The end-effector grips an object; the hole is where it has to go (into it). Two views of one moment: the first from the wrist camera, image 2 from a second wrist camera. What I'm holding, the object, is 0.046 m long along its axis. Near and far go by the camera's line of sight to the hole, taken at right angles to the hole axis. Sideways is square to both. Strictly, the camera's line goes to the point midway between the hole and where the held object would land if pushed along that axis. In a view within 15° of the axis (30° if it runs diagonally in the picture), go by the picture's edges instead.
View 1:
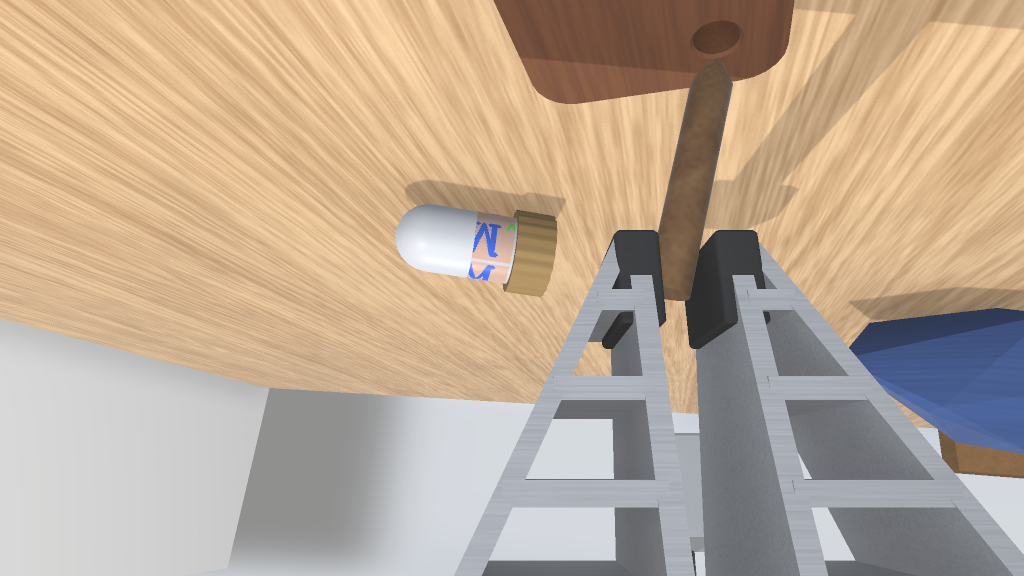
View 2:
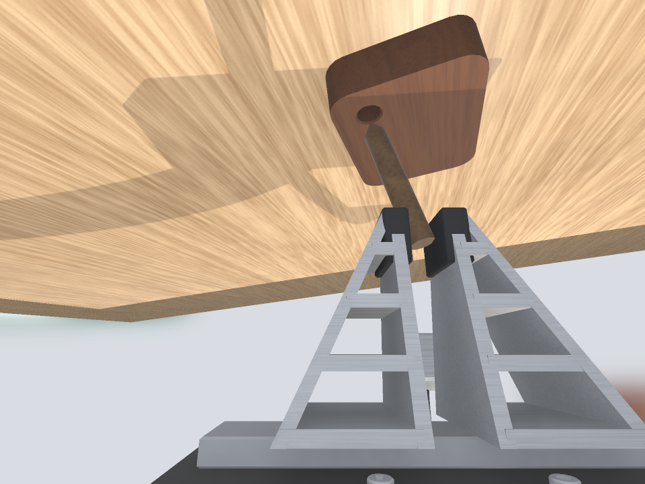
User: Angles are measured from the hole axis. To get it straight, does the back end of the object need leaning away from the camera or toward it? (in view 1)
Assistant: Toward the camera

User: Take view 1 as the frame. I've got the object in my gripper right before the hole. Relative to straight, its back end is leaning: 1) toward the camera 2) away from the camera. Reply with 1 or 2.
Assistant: 2

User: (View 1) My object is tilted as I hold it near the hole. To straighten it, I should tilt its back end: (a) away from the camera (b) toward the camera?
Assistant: b

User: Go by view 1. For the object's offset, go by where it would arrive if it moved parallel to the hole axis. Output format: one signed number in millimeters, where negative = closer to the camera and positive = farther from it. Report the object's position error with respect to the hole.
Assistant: 1

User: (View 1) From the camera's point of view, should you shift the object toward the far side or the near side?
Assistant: The near side

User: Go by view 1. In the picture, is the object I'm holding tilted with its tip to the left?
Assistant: No
